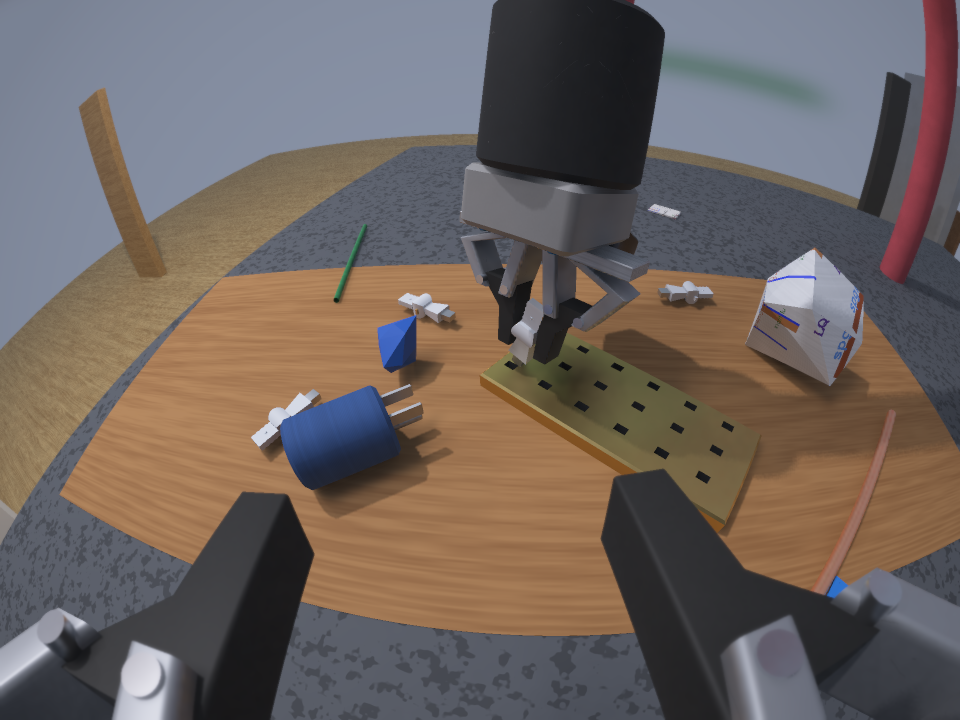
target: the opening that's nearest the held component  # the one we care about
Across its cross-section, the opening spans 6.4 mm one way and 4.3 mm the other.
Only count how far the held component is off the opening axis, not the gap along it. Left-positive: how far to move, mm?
3.7 mm
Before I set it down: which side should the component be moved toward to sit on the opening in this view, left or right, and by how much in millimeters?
Left, 3.7 millimeters
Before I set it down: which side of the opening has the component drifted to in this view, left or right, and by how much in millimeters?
Right, 3.7 millimeters
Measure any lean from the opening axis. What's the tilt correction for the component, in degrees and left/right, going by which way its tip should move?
11.3° right
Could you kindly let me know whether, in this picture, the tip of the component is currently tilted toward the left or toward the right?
The tip is tilted toward the left.
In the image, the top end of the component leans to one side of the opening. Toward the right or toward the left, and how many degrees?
Toward the right, 11.3°
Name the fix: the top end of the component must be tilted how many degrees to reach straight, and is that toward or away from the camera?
11.7 degrees away from the camera
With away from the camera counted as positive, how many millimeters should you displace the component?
-1.7 mm
